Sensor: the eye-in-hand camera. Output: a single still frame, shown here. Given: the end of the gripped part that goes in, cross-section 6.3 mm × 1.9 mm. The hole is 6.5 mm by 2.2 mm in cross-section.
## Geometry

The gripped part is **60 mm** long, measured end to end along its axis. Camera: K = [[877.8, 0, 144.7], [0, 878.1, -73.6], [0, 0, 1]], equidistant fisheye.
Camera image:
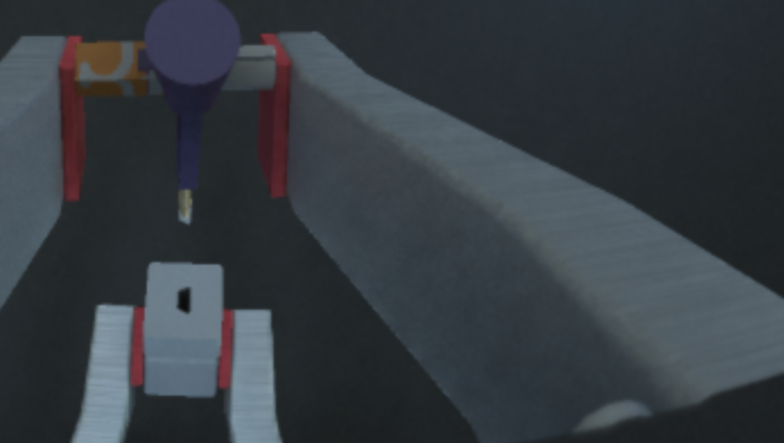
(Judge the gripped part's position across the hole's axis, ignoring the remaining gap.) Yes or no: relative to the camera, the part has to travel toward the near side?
Yes
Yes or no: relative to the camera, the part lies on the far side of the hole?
Yes
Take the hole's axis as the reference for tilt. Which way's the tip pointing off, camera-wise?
Away from the camera.
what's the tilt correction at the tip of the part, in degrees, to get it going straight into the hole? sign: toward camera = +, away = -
+20°
